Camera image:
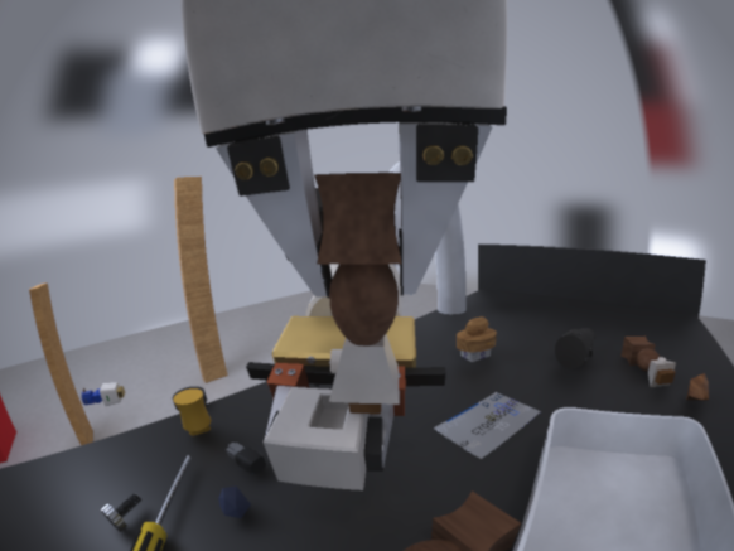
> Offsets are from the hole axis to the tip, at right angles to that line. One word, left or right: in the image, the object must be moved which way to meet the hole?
left

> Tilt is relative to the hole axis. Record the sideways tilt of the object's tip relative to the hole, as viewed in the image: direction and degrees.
Left, 2°

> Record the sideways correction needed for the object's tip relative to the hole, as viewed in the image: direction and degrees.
Right, 2°

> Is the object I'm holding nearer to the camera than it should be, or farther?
It's farther than it should be.

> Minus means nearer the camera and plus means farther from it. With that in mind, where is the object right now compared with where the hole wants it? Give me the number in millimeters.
+4.6 mm

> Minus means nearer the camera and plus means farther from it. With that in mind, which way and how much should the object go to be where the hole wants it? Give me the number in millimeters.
-4.6 mm
